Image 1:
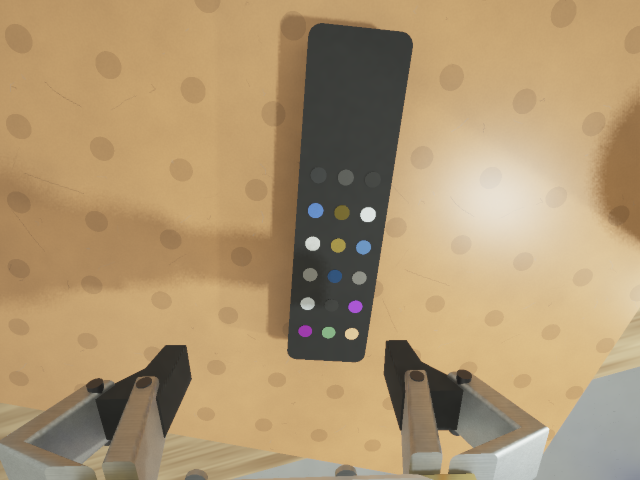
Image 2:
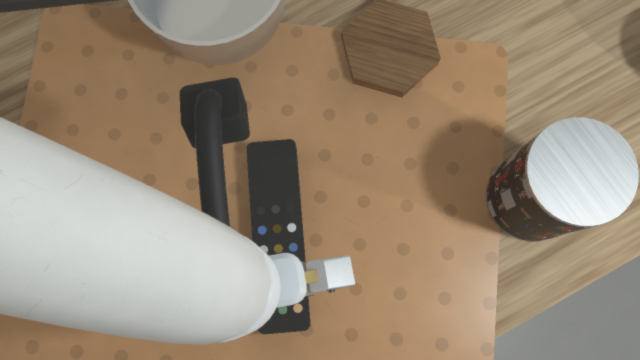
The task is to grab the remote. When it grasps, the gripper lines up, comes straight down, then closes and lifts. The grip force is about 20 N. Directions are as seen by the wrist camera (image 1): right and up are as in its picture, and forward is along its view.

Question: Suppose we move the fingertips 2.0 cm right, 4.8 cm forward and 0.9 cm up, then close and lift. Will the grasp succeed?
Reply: Yes

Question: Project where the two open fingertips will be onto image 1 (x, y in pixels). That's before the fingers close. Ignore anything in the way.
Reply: (261, 313) and (405, 311)

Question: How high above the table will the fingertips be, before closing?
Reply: 1.1 cm

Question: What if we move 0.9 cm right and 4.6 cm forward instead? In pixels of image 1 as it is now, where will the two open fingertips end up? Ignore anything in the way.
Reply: (240, 331) and (386, 328)

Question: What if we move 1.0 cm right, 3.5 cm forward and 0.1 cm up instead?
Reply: (236, 335) and (392, 331)

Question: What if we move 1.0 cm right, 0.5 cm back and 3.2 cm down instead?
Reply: (211, 454) and (413, 448)
